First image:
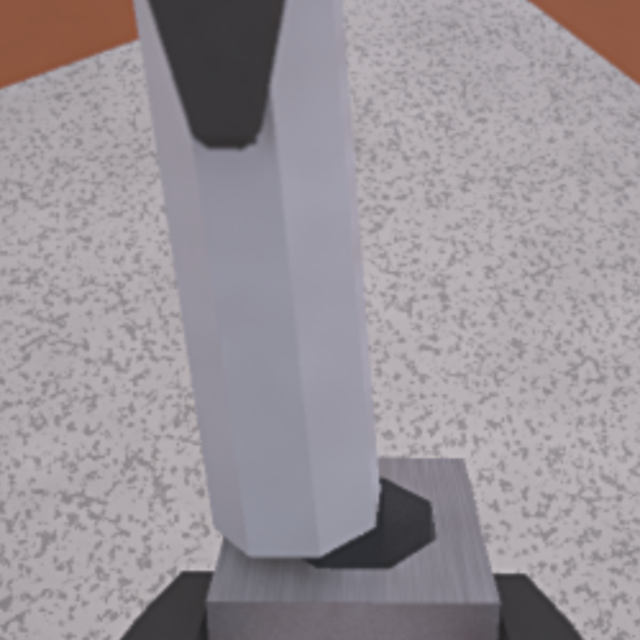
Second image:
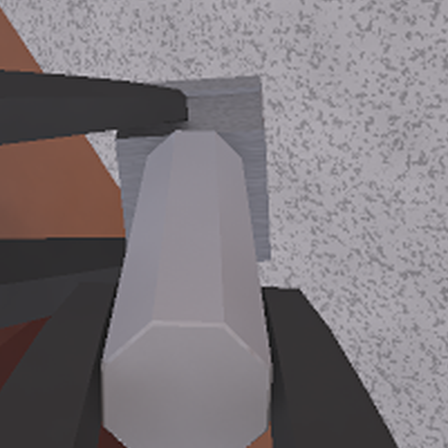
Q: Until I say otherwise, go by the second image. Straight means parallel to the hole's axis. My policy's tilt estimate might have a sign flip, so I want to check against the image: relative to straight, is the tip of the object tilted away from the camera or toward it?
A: The tip is tilted away from the camera.
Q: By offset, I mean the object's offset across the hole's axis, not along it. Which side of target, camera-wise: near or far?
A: Near.
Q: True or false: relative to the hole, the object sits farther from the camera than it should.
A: False
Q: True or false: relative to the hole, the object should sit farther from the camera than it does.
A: True
